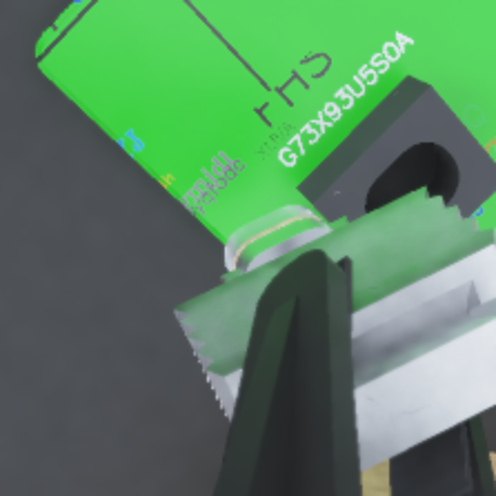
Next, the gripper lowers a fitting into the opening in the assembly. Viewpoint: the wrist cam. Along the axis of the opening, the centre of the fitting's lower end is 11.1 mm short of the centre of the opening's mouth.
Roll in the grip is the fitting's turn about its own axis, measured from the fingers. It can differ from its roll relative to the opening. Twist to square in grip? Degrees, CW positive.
-21°

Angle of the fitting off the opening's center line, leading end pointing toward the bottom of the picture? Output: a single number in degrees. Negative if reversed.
+1
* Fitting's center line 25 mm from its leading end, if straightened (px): (319, 308)
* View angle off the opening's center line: 24°

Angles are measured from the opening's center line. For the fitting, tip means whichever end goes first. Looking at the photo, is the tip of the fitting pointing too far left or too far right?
It's pointing too far left.

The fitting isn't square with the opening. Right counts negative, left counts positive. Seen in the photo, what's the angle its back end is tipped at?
-2°

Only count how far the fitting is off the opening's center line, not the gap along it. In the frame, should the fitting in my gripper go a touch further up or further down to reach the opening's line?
up
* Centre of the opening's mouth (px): (412, 191)
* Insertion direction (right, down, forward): [-0.26, -0.41, 0.87]
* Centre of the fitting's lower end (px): (273, 246)
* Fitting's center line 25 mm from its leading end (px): (328, 305)
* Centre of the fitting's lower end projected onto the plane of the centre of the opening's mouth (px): (256, 224)
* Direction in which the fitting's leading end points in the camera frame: [-0.30, -0.40, 0.87]

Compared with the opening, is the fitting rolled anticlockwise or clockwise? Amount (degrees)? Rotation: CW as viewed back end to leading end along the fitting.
Clockwise, 21°

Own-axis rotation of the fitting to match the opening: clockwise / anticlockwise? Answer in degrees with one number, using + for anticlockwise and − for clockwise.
+21
